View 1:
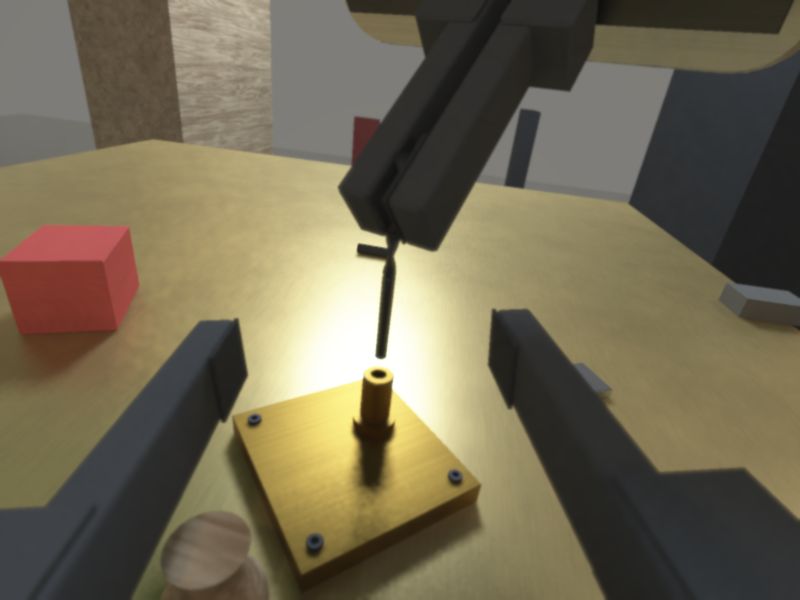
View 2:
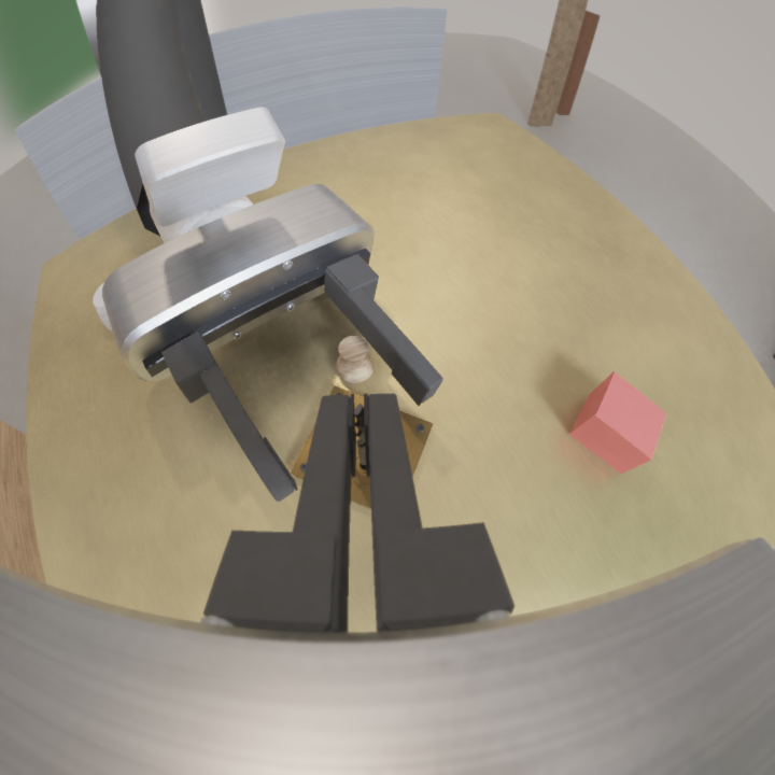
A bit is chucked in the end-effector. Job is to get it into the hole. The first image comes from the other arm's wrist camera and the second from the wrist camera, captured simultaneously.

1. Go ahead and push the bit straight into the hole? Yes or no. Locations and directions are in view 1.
Yes. It's lined up and straight, so guide it straight in.
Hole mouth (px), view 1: (378, 373)
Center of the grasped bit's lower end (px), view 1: (380, 357)
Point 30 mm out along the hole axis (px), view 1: (387, 285)
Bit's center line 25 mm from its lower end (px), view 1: (388, 281)
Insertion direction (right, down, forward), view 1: [-0.11, 0.88, 0.46]
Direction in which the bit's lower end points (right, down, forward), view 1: [-0.11, 0.88, 0.46]
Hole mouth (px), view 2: (365, 464)
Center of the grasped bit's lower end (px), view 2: (364, 460)
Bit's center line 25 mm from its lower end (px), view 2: (362, 443)
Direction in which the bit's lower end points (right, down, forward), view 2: [-0.03, 0.44, 0.90]
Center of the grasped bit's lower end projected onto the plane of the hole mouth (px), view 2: (364, 464)
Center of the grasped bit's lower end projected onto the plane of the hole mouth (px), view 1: (378, 374)
